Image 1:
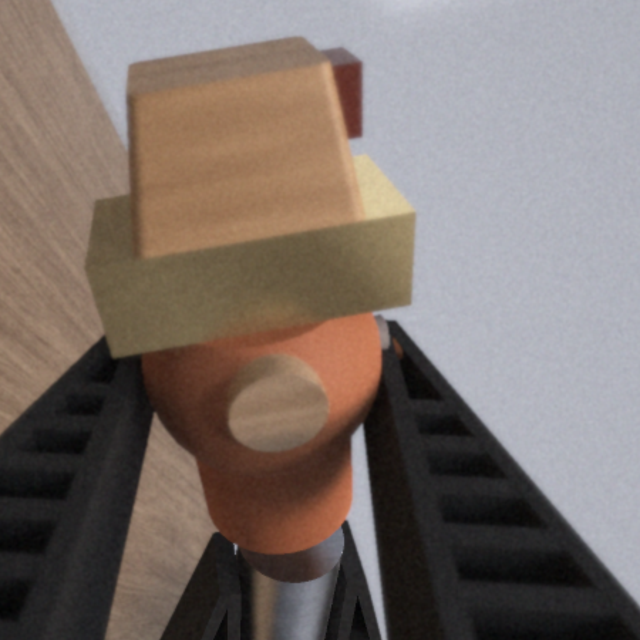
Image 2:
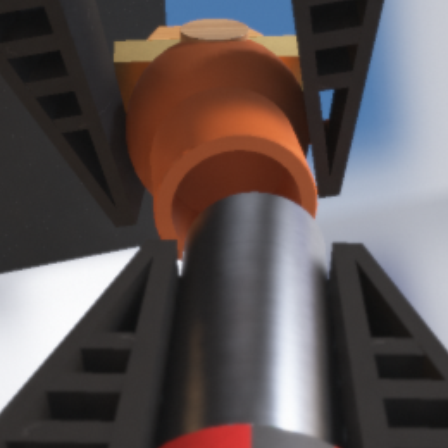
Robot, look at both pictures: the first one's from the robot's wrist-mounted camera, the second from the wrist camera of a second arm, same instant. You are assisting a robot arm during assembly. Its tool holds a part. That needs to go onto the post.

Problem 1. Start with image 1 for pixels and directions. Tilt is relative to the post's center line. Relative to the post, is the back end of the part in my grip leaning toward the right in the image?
No
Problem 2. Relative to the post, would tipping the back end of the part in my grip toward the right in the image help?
Yes
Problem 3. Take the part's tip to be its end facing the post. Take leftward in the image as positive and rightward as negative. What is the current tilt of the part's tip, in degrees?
-8°
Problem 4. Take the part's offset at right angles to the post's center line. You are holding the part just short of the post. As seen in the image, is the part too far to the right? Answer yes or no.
No
